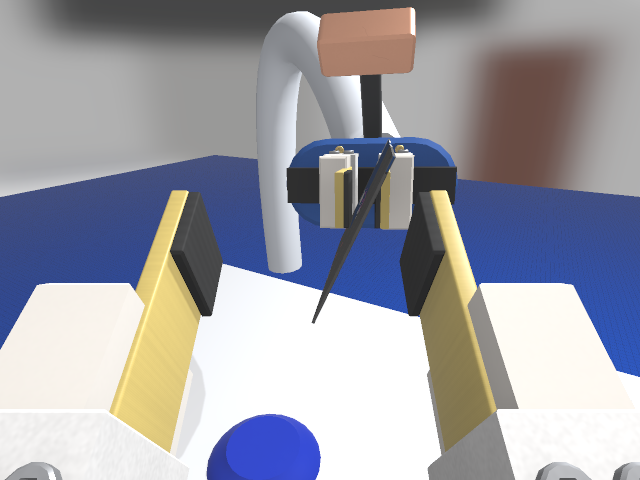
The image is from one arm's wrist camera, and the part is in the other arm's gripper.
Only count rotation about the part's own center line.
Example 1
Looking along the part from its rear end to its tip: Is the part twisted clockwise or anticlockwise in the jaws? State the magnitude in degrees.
24.7° anticlockwise
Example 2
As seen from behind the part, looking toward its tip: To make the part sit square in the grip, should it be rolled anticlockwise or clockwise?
Clockwise
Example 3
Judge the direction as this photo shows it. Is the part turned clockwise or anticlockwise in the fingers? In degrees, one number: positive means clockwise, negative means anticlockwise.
+24.7
